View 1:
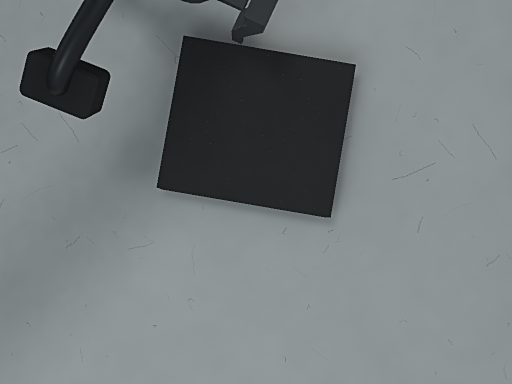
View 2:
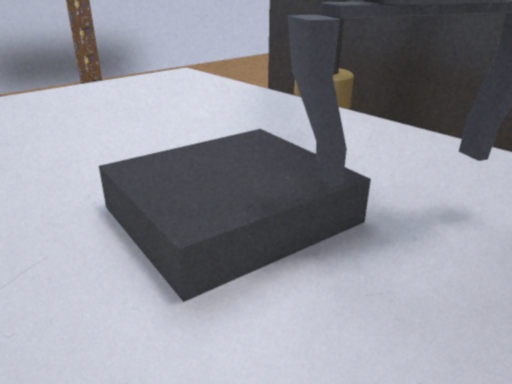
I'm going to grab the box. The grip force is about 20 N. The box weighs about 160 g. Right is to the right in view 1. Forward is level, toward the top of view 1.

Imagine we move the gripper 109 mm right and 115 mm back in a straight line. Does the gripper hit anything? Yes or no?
No
